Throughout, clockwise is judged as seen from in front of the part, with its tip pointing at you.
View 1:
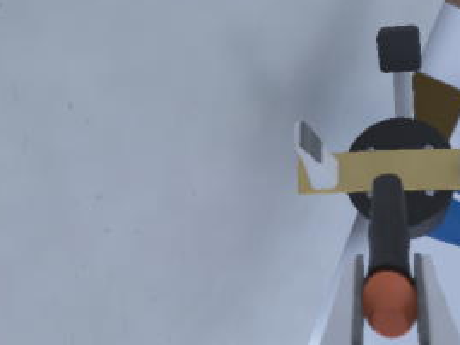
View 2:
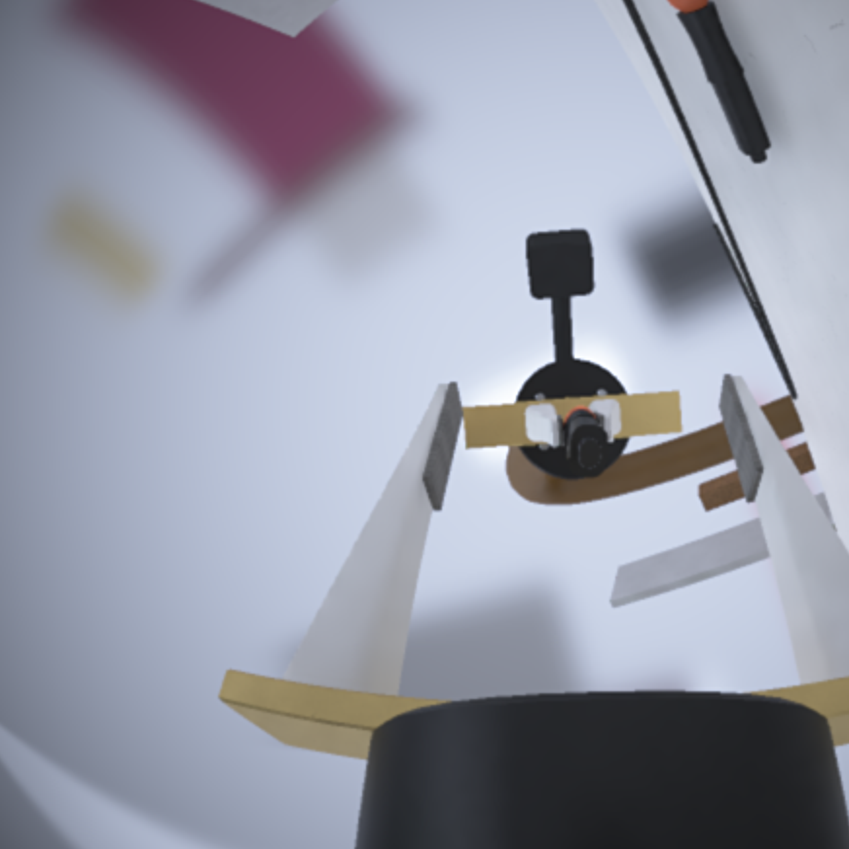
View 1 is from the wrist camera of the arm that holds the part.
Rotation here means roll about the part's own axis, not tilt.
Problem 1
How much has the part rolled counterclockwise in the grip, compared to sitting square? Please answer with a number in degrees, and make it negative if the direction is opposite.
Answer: -10.1

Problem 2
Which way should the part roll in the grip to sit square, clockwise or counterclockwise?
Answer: counterclockwise
